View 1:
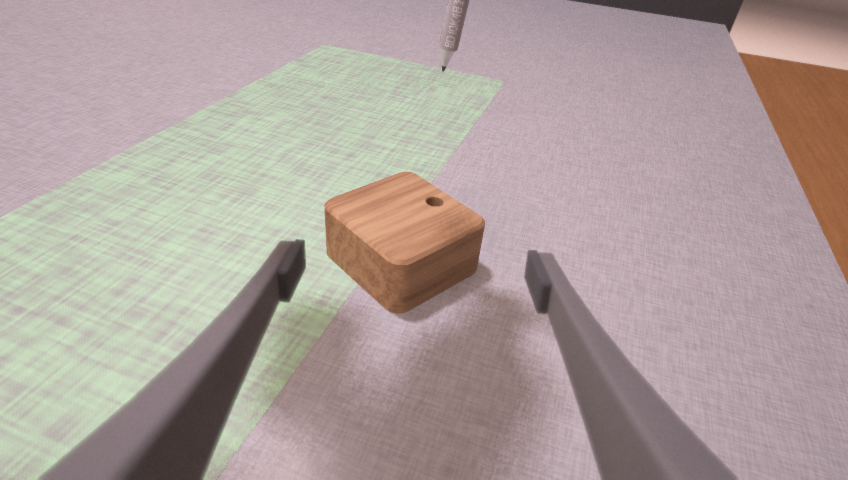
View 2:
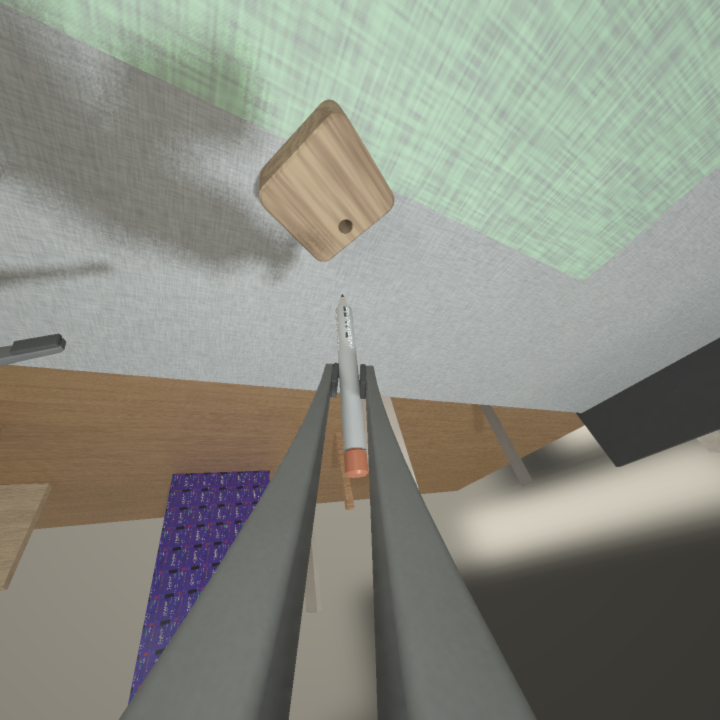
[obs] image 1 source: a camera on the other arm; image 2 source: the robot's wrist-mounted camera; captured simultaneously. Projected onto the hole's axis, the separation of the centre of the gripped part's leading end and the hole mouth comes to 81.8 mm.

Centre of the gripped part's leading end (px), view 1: (443, 71)
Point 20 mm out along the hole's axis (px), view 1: (438, 171)

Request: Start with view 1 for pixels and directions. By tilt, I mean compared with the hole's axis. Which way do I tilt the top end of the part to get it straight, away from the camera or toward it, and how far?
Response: Away from the camera, 5 degrees

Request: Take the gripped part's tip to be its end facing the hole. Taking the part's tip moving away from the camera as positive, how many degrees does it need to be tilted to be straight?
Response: -5°

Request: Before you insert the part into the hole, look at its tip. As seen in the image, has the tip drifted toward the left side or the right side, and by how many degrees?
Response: The left side, 7 degrees
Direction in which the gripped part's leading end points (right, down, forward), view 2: [-0.08, -0.84, 0.53]
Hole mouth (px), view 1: (434, 201)
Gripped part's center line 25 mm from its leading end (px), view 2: (345, 331)
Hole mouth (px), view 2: (345, 227)
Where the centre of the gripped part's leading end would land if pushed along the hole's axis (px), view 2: (323, 222)
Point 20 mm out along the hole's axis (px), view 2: (350, 241)
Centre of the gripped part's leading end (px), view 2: (342, 294)
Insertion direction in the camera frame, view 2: [-0.19, -0.77, 0.61]

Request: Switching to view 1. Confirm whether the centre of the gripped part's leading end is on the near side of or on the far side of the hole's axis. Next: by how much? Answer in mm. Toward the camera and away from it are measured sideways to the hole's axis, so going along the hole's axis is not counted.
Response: 16.4 mm to the near side

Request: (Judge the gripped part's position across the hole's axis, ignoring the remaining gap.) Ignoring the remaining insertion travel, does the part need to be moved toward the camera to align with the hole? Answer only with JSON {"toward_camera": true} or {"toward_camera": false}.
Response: {"toward_camera": false}
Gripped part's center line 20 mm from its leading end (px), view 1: (452, 28)

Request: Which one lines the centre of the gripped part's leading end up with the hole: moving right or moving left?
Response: Right

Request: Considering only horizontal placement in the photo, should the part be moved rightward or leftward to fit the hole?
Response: It should be moved rightward.
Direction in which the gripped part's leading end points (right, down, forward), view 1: [-0.19, 0.71, 0.68]
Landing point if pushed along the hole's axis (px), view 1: (428, 216)

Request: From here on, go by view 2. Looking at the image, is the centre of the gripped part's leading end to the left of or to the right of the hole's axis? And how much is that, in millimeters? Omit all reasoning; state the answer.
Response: 14.1 mm left

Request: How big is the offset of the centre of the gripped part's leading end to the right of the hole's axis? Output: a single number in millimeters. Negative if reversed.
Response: -14.1
